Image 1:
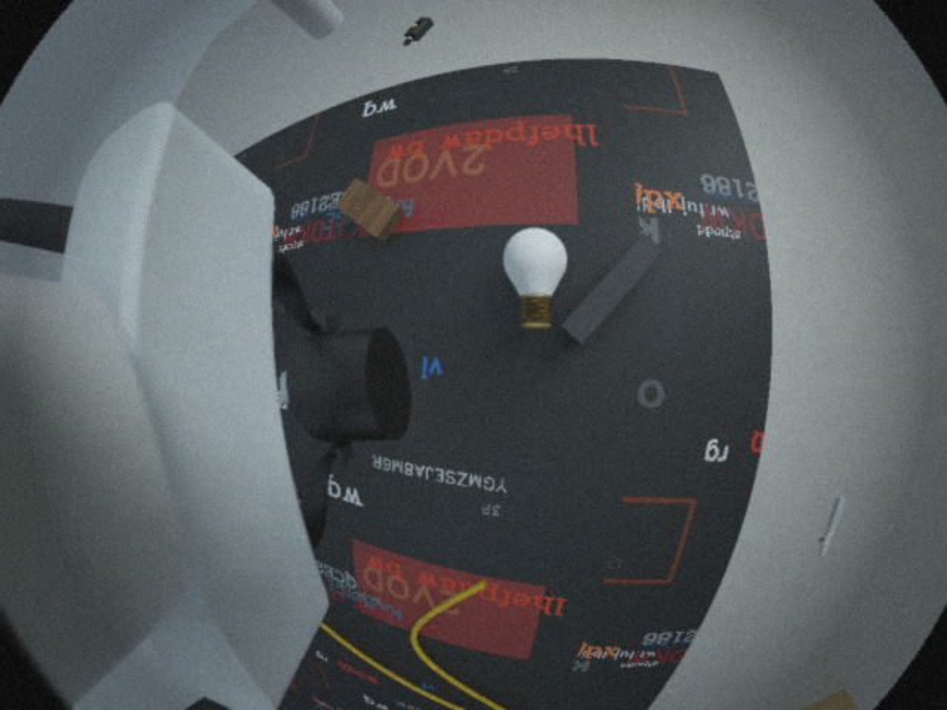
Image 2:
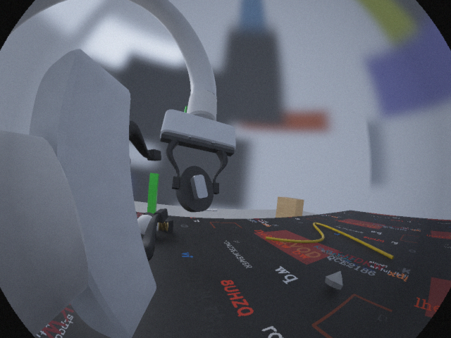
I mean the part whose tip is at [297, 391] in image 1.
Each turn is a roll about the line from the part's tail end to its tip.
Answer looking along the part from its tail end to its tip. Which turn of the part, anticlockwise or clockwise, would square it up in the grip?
anticlockwise

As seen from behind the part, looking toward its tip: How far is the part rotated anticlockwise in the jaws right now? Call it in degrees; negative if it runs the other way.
-16.5

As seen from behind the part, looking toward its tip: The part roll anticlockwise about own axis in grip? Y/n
no
